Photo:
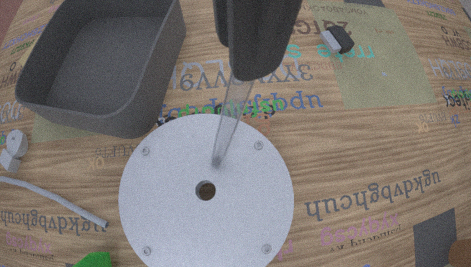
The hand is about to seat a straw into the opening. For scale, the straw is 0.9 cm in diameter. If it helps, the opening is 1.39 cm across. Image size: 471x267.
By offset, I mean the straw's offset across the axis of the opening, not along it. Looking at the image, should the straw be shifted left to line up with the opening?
Yes
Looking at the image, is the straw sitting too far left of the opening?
No
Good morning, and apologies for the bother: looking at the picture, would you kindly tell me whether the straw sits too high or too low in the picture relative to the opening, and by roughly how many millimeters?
Too high, by 19 mm
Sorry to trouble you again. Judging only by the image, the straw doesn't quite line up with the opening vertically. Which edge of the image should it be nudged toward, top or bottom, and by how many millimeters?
Bottom, 19 mm
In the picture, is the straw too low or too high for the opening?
It's too high in the picture.
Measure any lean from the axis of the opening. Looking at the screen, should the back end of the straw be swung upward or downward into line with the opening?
downward
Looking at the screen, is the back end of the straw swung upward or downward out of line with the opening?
upward
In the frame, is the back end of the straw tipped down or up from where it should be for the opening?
up
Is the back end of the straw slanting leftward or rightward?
It slants rightward.
